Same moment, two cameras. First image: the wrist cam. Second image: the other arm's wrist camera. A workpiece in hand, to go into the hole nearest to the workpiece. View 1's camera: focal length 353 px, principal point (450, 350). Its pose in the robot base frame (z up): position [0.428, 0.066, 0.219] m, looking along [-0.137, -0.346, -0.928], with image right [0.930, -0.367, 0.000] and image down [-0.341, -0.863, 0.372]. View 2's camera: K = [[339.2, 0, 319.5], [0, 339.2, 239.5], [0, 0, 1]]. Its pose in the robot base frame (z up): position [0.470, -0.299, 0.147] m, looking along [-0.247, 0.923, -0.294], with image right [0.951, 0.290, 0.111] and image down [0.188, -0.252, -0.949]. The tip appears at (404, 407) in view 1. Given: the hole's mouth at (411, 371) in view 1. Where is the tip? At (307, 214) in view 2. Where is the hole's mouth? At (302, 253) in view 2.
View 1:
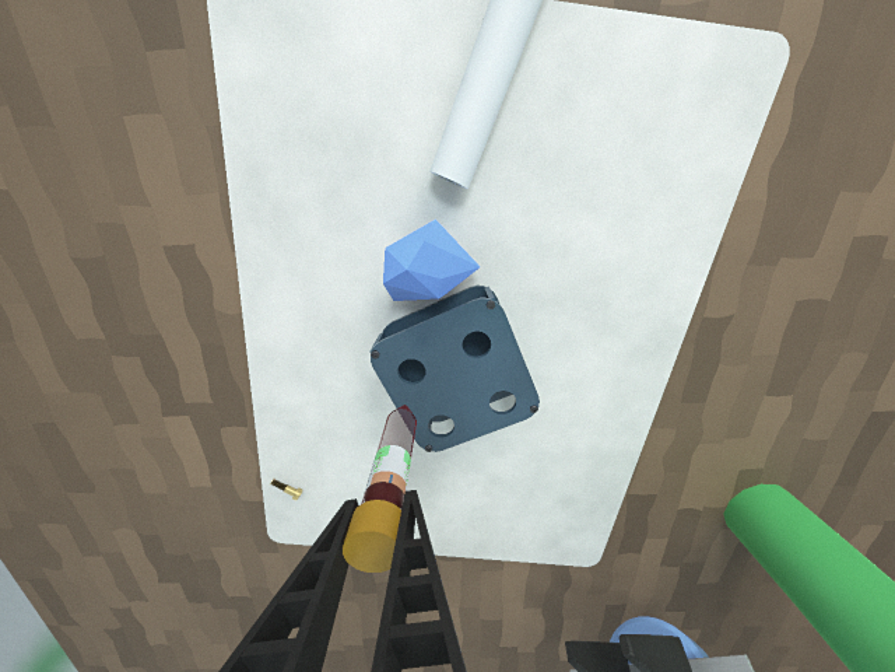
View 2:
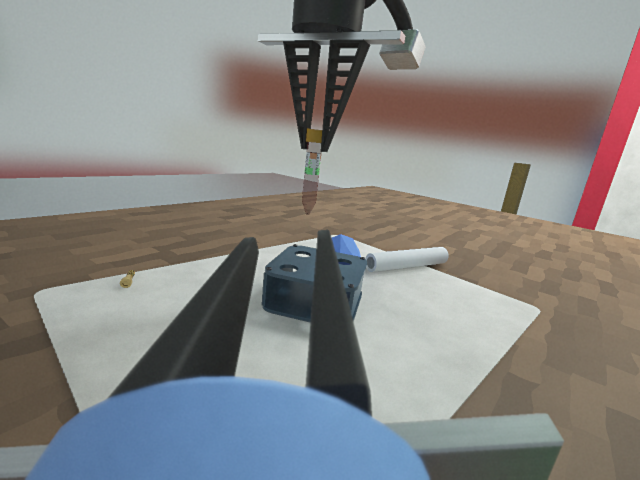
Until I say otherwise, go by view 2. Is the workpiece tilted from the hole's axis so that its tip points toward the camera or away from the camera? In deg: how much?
0°
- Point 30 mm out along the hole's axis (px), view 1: (405, 397)
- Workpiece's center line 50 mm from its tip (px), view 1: (387, 485)
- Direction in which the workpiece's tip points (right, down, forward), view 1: [0.00, -0.37, 0.93]
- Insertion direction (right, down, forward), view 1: [0.00, -0.37, 0.93]
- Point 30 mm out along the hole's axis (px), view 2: (305, 223)
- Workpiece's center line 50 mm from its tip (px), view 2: (313, 159)
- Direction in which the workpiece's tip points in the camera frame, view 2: [-0.11, 0.95, 0.29]
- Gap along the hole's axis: 39 mm
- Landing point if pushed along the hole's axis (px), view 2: (303, 254)
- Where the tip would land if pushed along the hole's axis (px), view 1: (413, 371)
